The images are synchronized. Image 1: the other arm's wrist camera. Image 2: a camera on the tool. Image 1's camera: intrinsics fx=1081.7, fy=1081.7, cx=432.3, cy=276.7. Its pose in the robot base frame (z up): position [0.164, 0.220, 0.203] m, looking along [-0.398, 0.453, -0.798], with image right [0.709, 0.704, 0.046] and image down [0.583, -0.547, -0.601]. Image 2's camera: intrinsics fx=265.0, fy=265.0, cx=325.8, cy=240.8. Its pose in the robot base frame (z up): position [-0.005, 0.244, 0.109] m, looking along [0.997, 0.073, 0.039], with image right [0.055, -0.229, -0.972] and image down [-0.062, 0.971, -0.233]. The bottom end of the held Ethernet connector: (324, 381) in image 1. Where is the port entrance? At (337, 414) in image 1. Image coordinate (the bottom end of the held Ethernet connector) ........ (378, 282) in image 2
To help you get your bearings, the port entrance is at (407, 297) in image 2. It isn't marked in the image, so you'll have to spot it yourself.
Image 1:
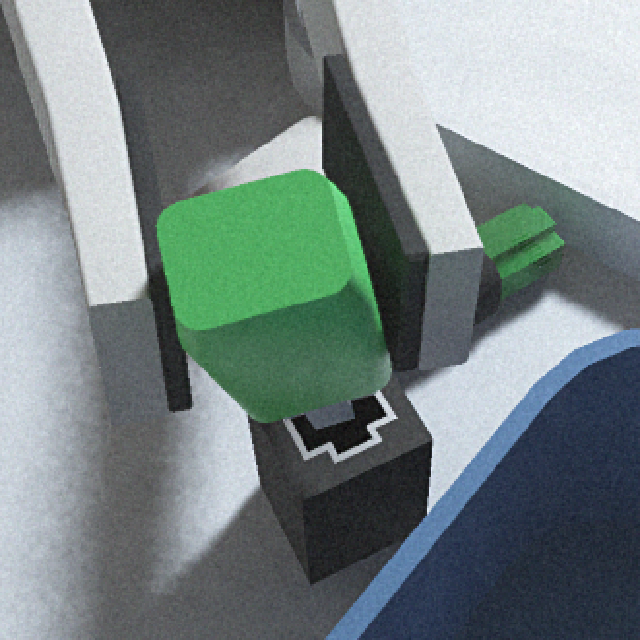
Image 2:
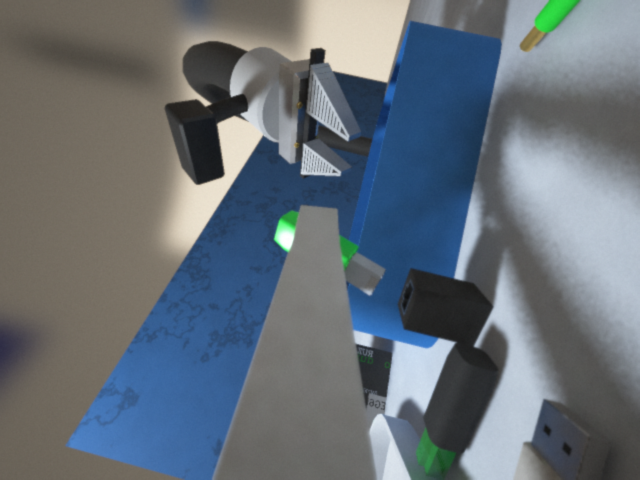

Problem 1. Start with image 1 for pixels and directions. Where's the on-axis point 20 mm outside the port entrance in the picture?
(333, 331)
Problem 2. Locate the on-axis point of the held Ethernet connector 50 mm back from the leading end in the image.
(255, 250)
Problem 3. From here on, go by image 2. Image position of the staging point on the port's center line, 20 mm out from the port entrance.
(361, 285)
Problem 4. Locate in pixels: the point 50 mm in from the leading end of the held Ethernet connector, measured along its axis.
(284, 226)
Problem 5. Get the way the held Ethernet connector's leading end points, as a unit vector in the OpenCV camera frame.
[0.84, 0.50, -0.21]
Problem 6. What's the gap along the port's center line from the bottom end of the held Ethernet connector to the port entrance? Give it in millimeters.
13 mm
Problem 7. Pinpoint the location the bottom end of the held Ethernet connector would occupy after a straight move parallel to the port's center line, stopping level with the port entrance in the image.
(408, 290)
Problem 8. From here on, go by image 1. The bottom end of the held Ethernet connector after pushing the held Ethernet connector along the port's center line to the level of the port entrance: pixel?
(328, 433)
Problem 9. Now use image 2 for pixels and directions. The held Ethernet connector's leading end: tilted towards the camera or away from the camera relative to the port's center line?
towards
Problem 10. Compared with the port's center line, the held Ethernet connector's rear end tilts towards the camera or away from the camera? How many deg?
away, 8°
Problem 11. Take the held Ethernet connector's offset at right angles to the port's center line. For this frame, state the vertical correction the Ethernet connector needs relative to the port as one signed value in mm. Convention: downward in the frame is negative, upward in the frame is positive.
-3 mm
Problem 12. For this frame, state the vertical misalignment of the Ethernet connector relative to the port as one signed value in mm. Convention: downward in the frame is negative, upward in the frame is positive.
+3 mm
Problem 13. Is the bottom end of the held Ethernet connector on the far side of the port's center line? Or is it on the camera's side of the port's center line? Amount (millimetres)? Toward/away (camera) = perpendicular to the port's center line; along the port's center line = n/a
far side, 1 mm
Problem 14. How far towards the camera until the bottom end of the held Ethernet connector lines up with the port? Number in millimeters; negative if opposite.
1
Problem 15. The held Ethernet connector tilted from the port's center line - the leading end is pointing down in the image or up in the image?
down
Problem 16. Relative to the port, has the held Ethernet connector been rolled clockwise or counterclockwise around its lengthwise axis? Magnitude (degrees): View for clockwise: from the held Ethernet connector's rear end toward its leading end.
clockwise, 13°
